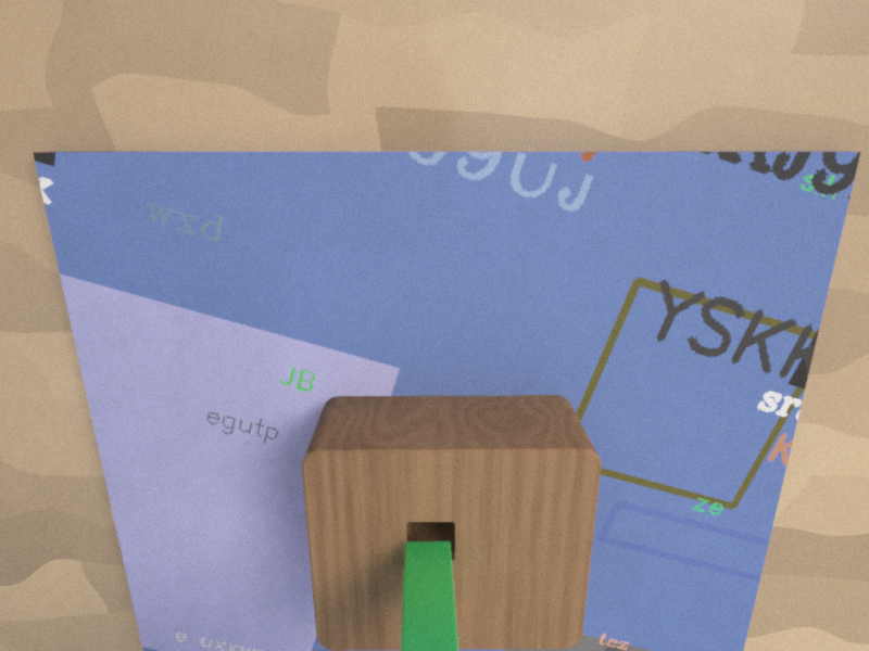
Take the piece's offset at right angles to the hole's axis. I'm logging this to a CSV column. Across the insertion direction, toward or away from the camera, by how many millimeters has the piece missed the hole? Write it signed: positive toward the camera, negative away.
-3

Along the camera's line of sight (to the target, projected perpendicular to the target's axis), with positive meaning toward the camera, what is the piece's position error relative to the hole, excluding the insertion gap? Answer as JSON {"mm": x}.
{"mm": -3}
